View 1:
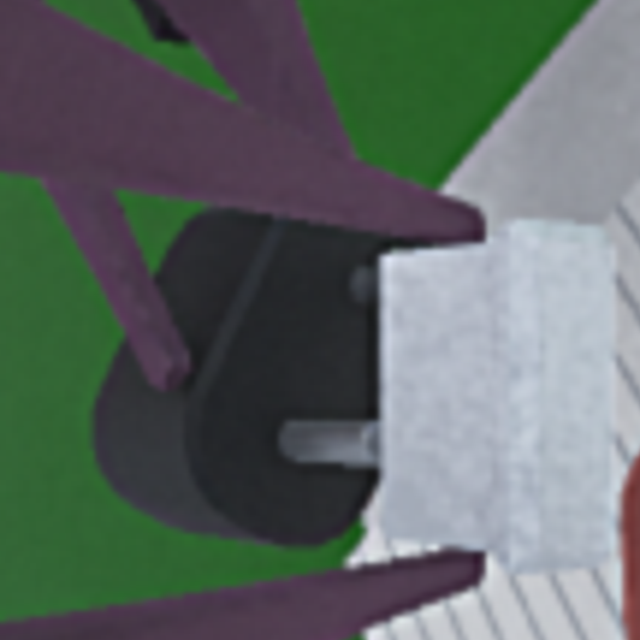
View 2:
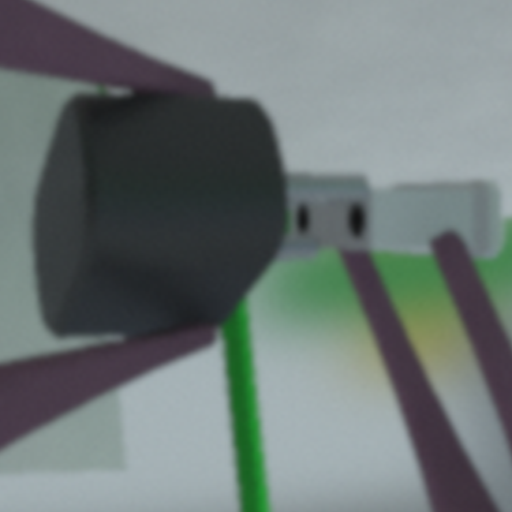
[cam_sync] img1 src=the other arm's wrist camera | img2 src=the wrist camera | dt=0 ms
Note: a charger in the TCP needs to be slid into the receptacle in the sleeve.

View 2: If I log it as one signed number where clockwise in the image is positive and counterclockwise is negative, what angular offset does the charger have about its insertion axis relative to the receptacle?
-28°

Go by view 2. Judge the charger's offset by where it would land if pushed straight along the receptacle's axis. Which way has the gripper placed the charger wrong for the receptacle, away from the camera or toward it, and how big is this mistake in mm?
Toward the camera, 3.8 mm.

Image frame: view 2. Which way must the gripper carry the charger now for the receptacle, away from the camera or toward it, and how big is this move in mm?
Away from the camera, 3.8 mm.

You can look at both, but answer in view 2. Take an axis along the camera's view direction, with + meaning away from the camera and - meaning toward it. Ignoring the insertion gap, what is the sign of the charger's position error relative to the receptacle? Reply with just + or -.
-

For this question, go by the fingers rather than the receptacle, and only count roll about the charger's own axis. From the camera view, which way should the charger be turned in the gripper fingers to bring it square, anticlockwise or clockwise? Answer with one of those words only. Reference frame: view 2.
clockwise

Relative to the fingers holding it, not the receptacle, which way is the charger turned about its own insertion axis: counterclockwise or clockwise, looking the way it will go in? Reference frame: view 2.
Counterclockwise
